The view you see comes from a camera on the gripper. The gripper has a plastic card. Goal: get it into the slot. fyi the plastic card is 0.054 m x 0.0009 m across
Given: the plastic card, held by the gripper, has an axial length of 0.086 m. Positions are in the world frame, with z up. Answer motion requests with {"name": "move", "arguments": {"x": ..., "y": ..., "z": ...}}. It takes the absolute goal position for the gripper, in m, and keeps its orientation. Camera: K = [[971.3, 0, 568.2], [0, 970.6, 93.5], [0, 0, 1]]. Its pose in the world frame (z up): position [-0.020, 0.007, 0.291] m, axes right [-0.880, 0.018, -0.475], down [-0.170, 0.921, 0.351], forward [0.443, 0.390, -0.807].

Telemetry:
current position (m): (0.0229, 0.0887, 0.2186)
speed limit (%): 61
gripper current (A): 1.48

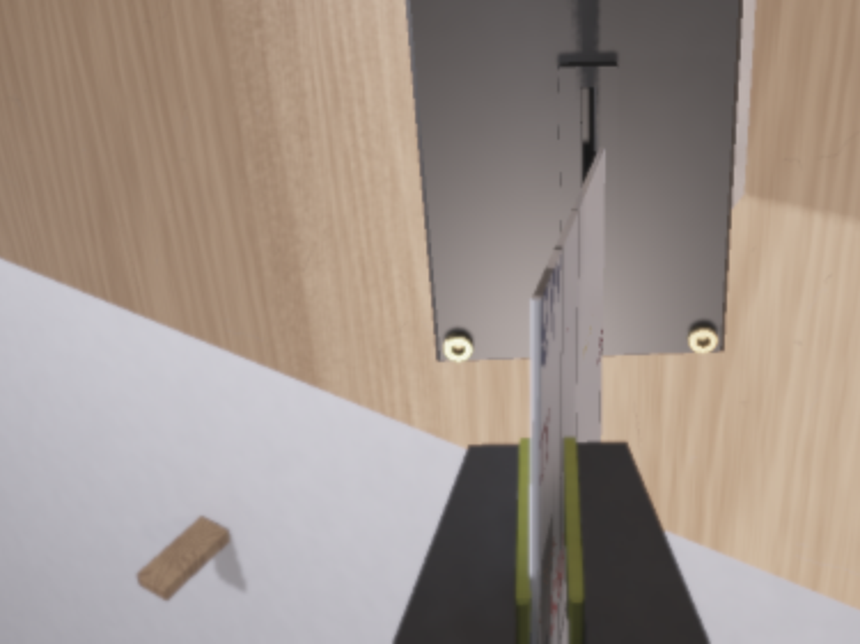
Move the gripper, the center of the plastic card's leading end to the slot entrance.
{"name": "move", "arguments": {"x": 0.0391, "y": 0.0894, "z": 0.1915}}
